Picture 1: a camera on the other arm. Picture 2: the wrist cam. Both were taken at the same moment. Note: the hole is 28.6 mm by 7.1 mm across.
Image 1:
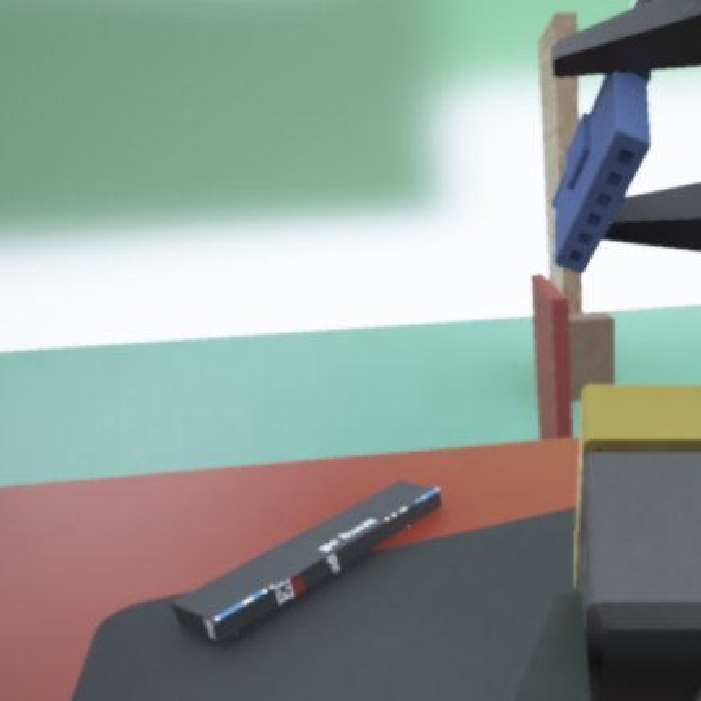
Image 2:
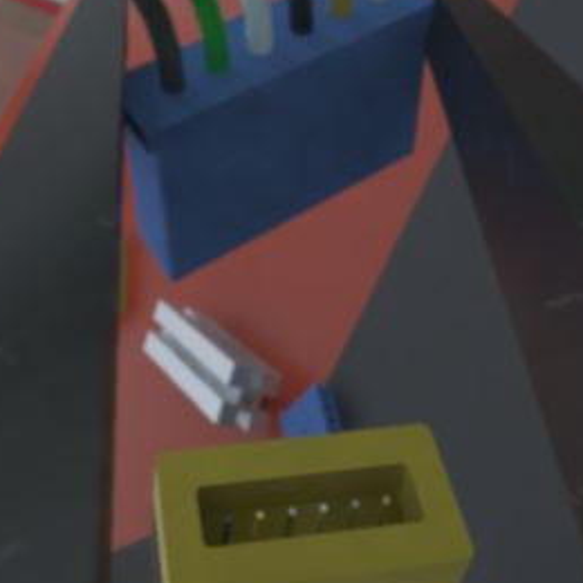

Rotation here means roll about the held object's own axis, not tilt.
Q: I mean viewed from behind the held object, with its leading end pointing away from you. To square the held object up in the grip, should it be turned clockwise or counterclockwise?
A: clockwise

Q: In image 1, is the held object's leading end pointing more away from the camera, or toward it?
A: toward

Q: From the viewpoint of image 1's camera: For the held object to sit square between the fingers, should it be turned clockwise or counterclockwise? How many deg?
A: counterclockwise, 28 deg

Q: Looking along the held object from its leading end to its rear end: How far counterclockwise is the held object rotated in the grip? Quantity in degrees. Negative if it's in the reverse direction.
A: -28
